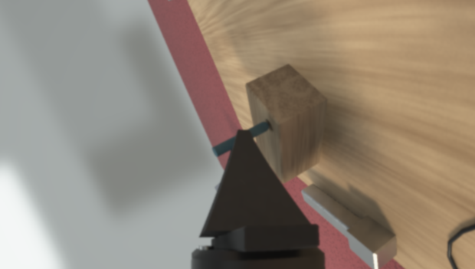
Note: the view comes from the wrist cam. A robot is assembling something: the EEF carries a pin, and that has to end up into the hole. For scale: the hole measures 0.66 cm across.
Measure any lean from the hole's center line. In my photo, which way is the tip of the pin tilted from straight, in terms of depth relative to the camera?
Away from the camera

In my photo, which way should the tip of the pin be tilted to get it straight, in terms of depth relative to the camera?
Toward the camera

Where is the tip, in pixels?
(267, 124)

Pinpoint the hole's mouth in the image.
(269, 125)

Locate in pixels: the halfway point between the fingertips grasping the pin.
(241, 134)

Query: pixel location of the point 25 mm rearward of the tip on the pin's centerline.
(224, 147)

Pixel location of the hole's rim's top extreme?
(266, 119)

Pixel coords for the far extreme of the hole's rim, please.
(267, 126)

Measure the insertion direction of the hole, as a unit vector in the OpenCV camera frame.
[0.89, -0.45, 0.13]

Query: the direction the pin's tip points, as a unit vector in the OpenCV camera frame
[0.85, -0.42, 0.31]

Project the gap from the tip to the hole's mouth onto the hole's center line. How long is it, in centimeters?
0.02 cm

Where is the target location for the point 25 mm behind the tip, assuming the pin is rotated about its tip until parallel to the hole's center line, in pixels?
(222, 148)

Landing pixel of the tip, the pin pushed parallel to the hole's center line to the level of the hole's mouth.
(268, 124)
